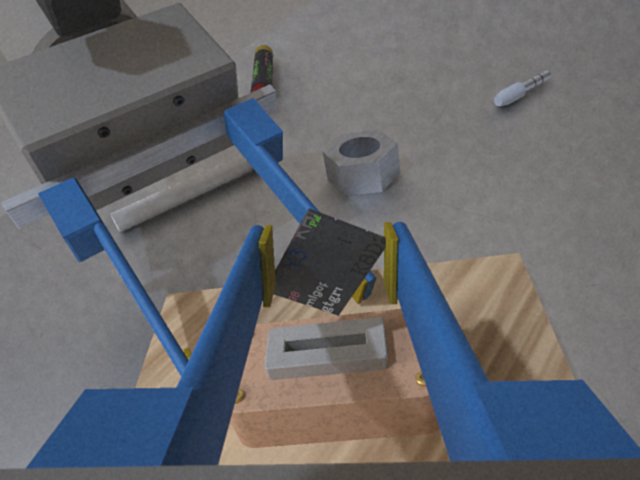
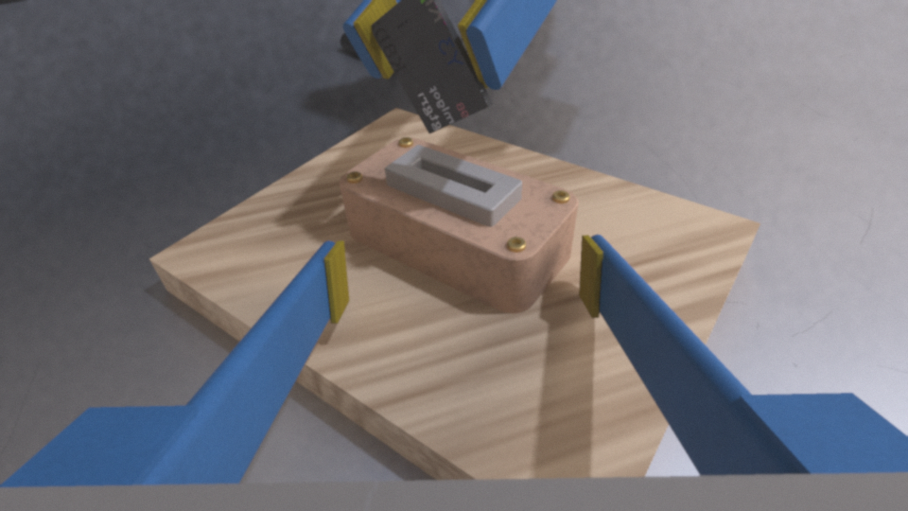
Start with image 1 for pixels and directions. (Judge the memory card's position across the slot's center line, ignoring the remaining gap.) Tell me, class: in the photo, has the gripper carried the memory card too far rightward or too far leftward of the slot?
It has carried it too far leftward.

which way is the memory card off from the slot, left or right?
left

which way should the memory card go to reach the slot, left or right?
right

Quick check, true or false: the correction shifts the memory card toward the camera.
True

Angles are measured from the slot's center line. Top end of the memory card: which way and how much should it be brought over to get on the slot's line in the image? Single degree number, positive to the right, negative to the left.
-33°

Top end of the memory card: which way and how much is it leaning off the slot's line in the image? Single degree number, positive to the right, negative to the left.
33°

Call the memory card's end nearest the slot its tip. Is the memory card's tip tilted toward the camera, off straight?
No.
